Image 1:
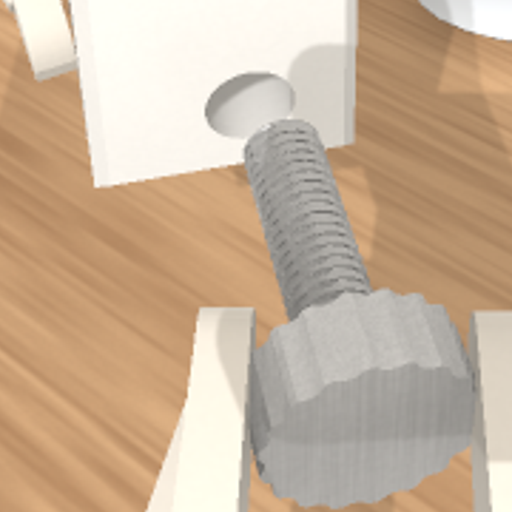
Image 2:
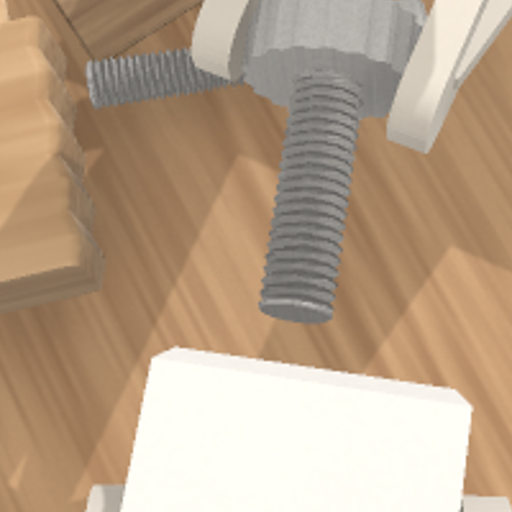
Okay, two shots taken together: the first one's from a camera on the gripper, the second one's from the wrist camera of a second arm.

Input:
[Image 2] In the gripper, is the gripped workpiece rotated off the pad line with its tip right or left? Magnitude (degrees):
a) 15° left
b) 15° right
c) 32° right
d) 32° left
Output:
b

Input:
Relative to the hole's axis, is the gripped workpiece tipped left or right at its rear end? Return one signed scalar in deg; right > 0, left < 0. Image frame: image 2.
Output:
-1

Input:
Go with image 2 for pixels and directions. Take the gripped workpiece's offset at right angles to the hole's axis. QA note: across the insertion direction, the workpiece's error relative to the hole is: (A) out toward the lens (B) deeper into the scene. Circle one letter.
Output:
A

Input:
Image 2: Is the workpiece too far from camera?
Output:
No

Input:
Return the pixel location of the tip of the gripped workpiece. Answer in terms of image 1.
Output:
(280, 146)

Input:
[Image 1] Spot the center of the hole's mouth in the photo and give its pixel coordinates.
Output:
(250, 105)

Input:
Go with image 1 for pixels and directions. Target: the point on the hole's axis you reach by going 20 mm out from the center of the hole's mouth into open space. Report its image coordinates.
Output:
(291, 257)

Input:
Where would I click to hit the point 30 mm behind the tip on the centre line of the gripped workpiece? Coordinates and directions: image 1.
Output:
(363, 407)

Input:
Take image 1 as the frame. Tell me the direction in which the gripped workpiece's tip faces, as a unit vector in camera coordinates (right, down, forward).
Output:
[-0.25, -0.59, 0.77]

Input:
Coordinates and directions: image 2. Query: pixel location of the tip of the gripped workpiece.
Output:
(294, 314)

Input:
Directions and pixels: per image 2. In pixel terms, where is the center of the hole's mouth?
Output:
(298, 400)

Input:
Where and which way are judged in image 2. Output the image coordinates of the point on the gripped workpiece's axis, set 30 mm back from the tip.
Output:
(333, 49)

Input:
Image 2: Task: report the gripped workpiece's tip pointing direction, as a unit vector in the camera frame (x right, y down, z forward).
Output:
[-0.15, 0.93, -0.34]

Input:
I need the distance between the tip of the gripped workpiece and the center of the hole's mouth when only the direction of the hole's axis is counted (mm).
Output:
8 mm

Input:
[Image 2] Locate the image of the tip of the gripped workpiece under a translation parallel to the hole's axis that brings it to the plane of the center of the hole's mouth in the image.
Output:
(281, 393)

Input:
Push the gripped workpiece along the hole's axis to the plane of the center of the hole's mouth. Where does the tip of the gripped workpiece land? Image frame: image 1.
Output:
(264, 88)
